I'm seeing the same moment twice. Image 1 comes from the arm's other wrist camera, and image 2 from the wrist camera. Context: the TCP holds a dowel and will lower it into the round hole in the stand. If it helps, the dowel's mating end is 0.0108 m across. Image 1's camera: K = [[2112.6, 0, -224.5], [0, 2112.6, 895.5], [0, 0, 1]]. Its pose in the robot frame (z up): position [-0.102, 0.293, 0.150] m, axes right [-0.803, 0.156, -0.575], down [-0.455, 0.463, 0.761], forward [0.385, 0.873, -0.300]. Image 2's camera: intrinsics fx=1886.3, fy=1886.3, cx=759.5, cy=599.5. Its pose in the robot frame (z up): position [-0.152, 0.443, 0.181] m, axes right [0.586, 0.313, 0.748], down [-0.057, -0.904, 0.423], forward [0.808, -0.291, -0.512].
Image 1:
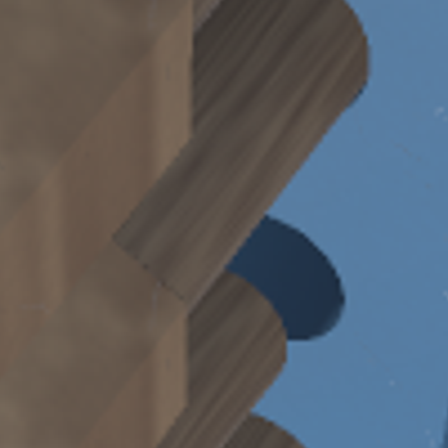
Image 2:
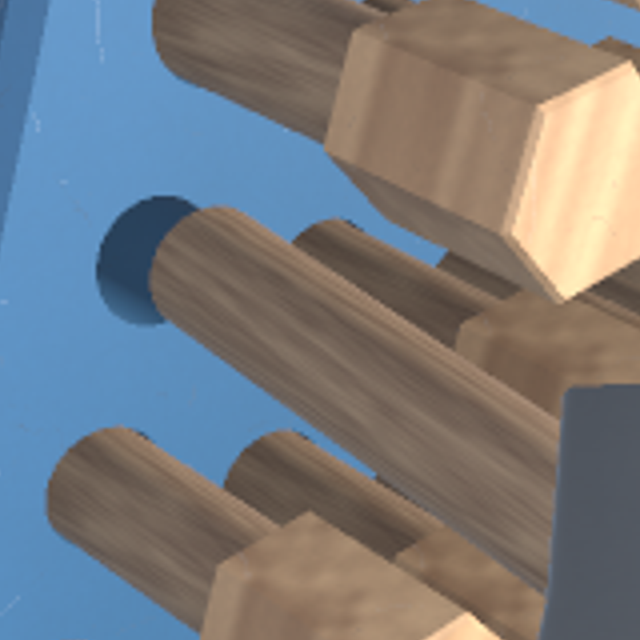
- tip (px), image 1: [218, 327]
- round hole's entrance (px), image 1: [271, 278]
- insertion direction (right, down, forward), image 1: [0.57, -0.76, 0.30]
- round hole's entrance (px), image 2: [157, 261]
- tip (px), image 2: [208, 268]
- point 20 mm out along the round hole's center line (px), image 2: [308, 347]
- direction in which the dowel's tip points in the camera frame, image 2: [-0.72, -0.49, 0.49]
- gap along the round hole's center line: 0.005 m
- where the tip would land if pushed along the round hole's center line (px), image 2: [174, 249]
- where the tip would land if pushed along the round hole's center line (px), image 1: [252, 283]

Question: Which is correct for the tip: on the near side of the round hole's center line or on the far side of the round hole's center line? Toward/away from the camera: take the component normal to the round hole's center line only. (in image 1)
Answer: far side

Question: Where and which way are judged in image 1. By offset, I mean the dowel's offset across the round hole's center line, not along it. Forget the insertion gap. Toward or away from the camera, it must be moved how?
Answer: Toward the camera

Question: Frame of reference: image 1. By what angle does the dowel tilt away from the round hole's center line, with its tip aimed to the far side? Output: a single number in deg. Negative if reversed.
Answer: 4.0

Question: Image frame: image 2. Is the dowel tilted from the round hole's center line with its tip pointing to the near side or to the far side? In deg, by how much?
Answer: 1.4 deg to the near side
